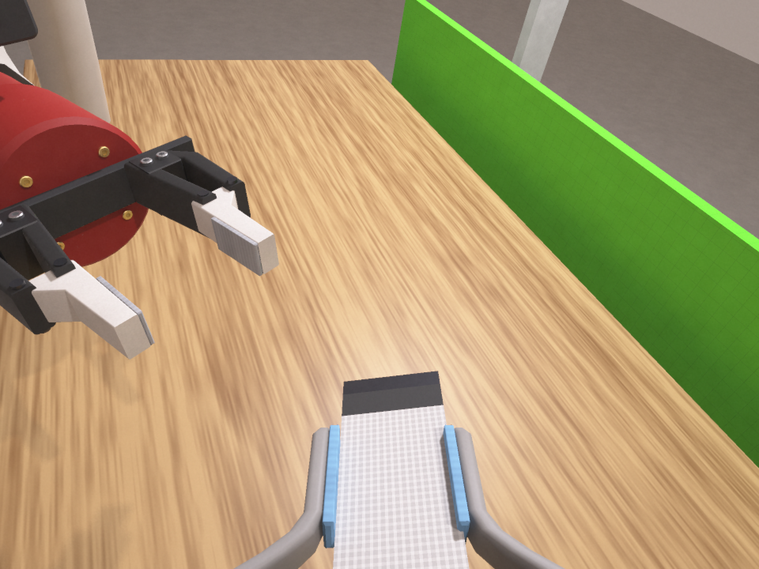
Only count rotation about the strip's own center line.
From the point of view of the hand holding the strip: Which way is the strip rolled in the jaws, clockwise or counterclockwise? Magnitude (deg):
9° counterclockwise
